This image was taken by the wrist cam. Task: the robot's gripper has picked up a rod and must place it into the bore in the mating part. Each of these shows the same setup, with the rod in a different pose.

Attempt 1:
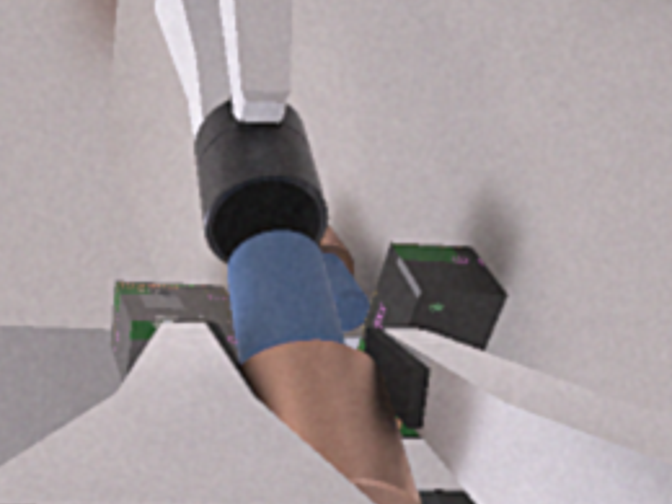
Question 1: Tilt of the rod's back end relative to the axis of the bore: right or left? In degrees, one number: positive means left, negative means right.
0

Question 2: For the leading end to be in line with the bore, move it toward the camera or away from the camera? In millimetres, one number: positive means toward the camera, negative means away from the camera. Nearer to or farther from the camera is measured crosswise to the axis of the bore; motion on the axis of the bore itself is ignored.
0.0

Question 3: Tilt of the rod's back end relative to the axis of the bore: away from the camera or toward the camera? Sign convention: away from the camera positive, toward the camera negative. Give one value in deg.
0
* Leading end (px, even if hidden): (273, 262)
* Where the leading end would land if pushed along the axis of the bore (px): (266, 226)
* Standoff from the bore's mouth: 11.2 mm

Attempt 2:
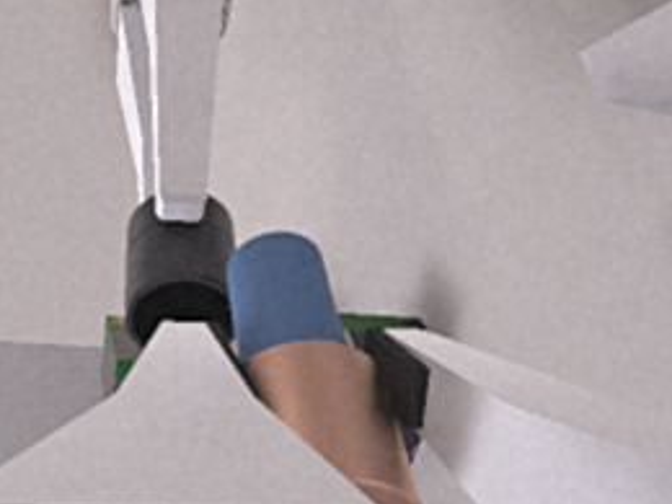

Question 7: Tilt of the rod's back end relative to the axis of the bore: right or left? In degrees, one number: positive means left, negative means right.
-2

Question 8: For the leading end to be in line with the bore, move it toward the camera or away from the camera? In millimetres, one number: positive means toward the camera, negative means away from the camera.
-16.2

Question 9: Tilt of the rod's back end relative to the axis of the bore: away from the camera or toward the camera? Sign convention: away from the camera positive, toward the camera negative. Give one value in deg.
1
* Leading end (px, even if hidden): (273, 262)
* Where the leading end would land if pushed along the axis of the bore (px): (271, 249)
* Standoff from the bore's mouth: 4.1 mm

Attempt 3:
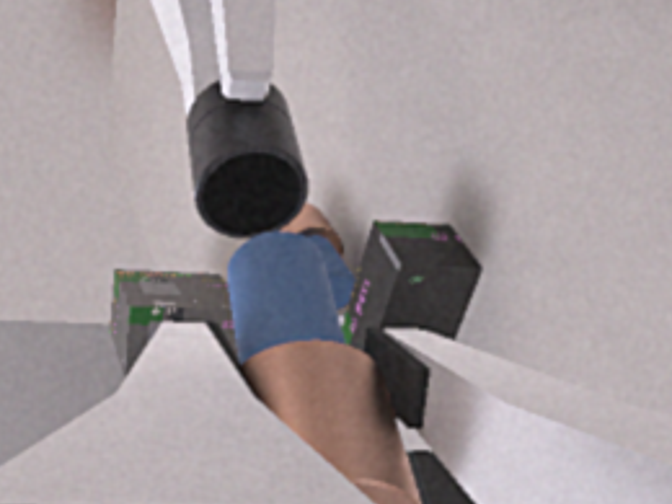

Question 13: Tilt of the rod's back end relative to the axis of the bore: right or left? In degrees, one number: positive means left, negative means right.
0

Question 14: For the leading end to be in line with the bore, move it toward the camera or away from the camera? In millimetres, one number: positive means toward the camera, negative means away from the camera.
-4.7

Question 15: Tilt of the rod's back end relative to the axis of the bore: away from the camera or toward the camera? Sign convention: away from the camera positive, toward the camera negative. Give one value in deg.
0
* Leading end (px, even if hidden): (273, 262)
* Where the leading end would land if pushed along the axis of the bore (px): (256, 175)
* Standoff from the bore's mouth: 28.6 mm

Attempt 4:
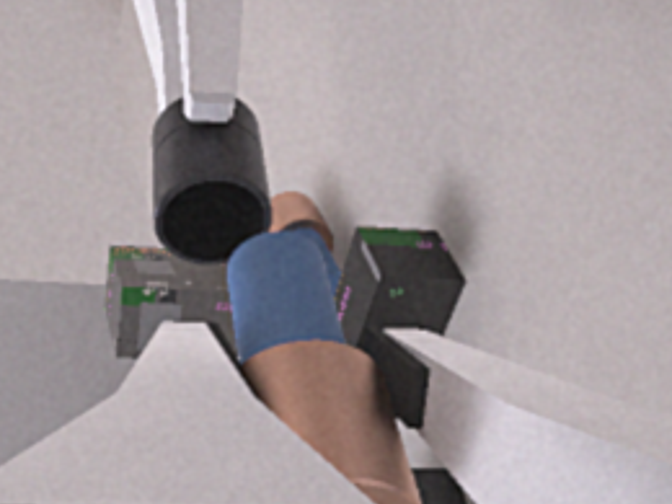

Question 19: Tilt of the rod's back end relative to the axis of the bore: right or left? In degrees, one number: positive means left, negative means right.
-2

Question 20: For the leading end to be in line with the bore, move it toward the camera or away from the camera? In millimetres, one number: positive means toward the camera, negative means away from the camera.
-3.4

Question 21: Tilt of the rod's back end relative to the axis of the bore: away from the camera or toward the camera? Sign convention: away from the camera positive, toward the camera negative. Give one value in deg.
-3
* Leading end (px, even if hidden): (273, 262)
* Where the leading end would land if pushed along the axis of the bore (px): (264, 202)
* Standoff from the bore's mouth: 17.7 mm

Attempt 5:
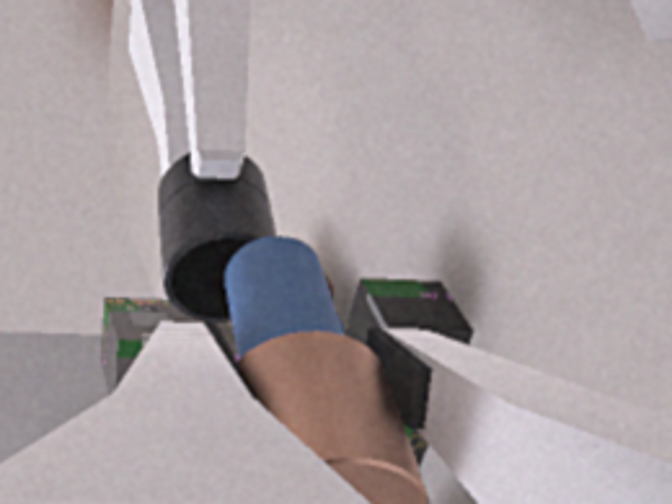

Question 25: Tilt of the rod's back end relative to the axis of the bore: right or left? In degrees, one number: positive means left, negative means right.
-1

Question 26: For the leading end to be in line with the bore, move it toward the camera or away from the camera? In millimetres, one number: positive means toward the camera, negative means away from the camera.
-7.1

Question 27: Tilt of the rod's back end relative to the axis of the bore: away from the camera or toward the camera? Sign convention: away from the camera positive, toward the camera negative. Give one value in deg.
-4
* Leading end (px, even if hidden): (271, 269)
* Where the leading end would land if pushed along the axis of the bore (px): (266, 244)
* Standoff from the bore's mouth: 7.6 mm

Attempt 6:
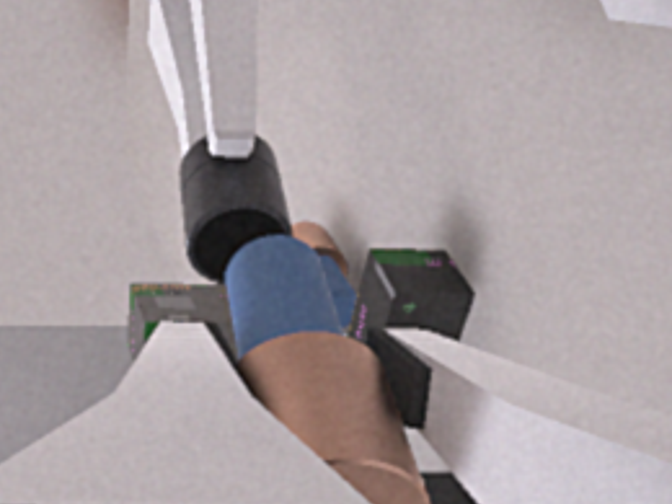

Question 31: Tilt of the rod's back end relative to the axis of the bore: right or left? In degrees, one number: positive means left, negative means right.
-1

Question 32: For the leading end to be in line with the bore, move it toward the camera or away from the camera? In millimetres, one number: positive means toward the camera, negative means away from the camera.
-17.6

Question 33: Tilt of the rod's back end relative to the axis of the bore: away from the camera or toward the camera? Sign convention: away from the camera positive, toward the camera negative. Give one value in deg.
-4
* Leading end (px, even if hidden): (272, 269)
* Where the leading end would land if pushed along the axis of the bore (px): (254, 177)
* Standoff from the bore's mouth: 29.8 mm

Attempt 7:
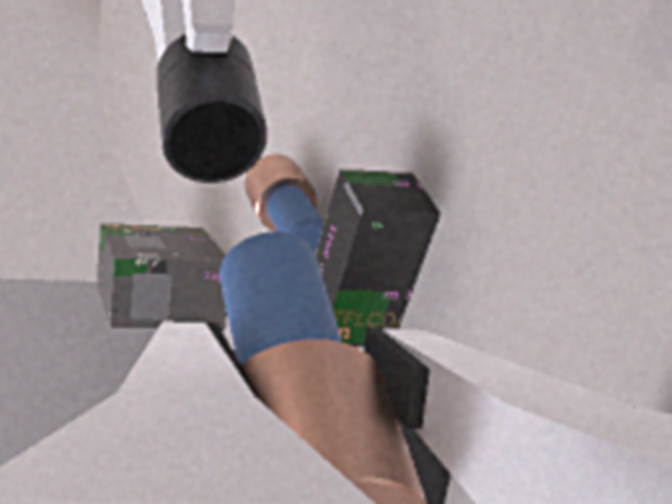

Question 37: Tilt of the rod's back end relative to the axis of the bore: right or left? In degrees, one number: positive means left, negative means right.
-2

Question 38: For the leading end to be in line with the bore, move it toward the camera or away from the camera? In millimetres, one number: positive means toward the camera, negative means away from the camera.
-5.6

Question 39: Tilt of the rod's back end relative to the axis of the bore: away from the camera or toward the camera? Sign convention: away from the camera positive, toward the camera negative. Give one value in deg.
-2
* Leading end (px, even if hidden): (266, 263)
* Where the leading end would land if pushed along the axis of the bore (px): (238, 115)
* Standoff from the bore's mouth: 49.0 mm

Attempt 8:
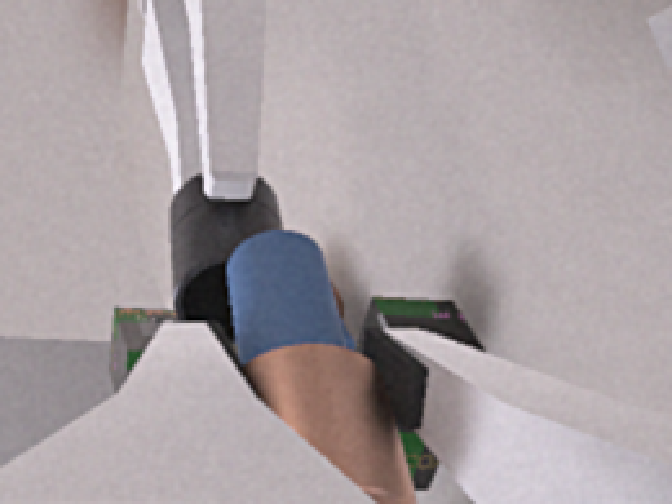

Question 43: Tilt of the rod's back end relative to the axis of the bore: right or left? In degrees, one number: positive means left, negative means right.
0

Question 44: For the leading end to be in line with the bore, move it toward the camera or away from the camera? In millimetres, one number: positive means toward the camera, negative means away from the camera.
-11.8

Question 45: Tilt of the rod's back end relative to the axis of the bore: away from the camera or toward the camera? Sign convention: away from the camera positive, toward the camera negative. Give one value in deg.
2
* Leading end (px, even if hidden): (274, 260)
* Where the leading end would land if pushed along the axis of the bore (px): (272, 248)
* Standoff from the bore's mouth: 3.5 mm
